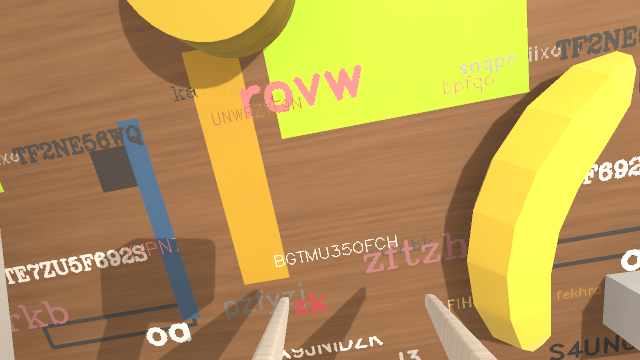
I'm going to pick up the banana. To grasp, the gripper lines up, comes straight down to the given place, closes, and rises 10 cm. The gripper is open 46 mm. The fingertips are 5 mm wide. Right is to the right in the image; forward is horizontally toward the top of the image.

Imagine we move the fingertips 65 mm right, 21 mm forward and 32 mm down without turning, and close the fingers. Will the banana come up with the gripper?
Yes

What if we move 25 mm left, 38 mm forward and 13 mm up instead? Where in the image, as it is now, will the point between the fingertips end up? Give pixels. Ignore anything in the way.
(272, 204)

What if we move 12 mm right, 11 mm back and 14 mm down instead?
(383, 304)

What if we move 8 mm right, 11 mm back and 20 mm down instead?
(368, 294)

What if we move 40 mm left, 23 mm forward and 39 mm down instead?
(258, 201)

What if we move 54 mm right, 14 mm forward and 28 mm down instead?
(479, 230)

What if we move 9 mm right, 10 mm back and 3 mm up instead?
(384, 334)
